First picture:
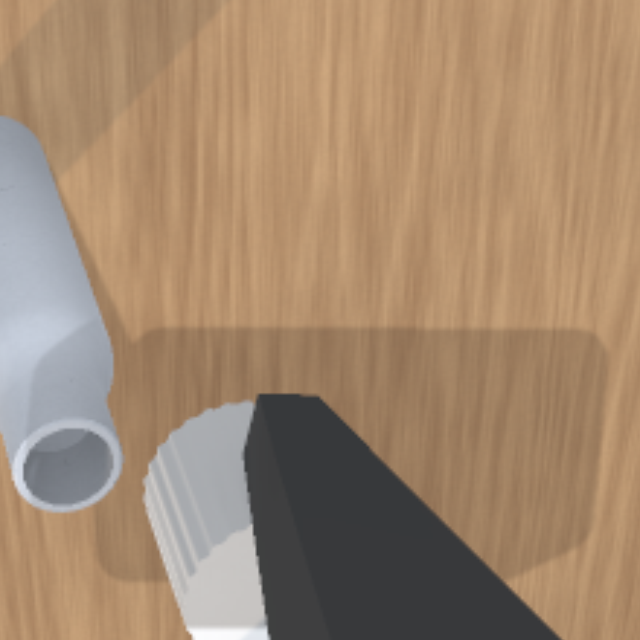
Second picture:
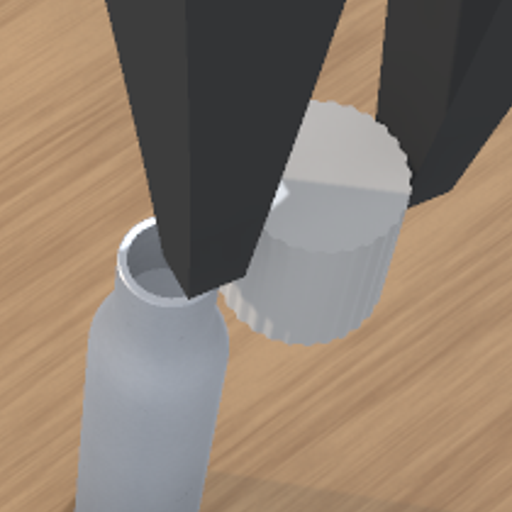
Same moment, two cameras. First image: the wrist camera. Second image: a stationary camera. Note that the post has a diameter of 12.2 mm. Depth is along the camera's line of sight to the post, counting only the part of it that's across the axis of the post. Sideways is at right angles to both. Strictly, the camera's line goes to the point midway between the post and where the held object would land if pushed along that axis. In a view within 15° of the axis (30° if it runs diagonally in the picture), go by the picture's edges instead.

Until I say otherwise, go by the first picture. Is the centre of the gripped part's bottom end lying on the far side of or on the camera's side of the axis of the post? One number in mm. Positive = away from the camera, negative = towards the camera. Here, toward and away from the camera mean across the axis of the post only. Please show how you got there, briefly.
The first picture: leading end at (232, 478), post at (68, 467)
The second picture: leading end at (299, 270), post at (170, 259)
Let g be the gap along the axis, d the offset away from the first picture's camera, and s the offset to the right in the first picture
s ≈ 15.7 mm
In the first picture it looks 6.1 mm out along the axis: 0.57 g + 0.82 d - 0.05 s = 6.1
In the second picture it looks 0.7 mm out along the axis: 0.49 g - 0.75 d - 0.44 s = 0.7
Solving: g = 13.7 mm, d = -1.2 mm
Final answer: -1.2
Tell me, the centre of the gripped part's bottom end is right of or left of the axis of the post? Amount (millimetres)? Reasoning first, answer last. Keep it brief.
Leading end at (232, 478), post at (68, 467)
Gap along the axis ≈ 13.8 mm
Pushed straight on, it lands at (203, 408)
Its miss has a component of 147.4 px right
Scale that way ≈ 9.41 px/mm
Offset = 147.4 / 9.41 = 15.7 mm
Final answer: 15.7 mm right
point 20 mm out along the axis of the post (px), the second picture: (182, 169)
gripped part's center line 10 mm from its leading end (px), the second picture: (310, 224)
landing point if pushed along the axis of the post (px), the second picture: (285, 330)
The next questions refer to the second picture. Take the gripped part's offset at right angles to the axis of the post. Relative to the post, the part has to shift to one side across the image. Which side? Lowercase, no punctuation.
left
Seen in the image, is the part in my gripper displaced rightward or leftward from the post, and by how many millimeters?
Rightward, 14.4 mm
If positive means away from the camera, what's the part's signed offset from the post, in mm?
-6.3 mm
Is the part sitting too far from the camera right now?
No
